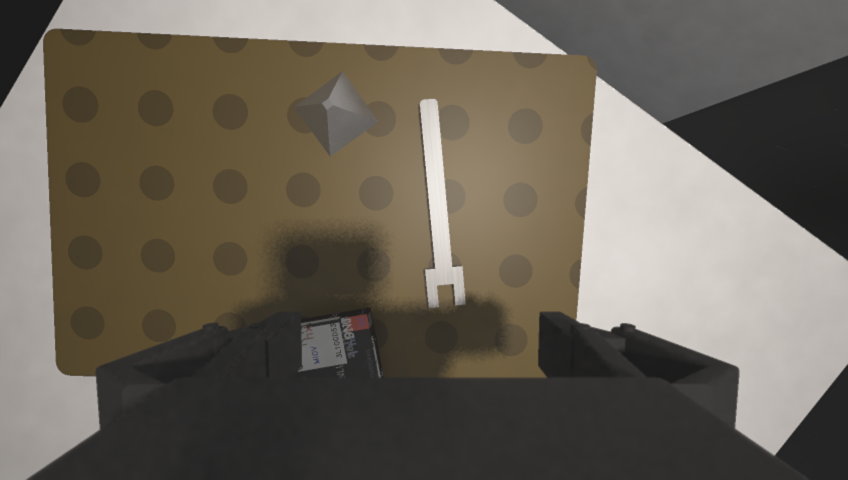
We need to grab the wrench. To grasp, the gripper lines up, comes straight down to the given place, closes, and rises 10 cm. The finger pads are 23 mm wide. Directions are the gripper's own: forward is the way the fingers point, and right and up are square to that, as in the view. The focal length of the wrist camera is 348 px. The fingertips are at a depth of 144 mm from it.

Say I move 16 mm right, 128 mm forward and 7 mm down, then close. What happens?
It's held firmly, and lifts cleanly.

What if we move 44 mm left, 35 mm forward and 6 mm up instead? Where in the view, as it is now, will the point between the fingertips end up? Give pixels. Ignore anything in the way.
(334, 301)

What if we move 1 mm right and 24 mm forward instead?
(422, 321)
